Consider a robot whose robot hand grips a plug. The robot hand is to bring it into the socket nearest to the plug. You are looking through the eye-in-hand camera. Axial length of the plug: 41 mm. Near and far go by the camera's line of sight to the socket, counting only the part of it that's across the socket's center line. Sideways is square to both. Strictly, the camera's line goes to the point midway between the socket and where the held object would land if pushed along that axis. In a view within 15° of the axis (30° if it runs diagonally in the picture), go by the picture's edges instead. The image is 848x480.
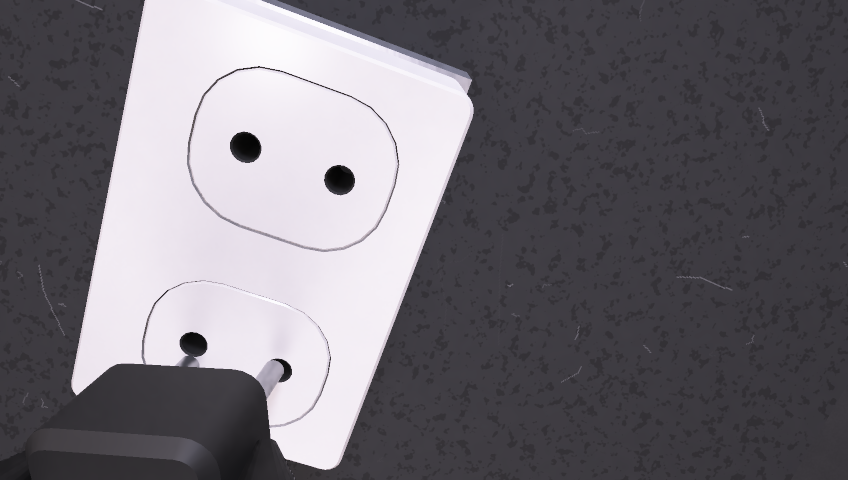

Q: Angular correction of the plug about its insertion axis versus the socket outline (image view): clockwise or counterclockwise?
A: clockwise

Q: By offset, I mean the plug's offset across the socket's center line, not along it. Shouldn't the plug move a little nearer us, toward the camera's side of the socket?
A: Yes

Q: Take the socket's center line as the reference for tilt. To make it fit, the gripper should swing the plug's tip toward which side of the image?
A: Left

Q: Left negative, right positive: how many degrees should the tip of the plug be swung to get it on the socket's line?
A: -6°

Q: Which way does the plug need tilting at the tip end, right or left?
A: Left
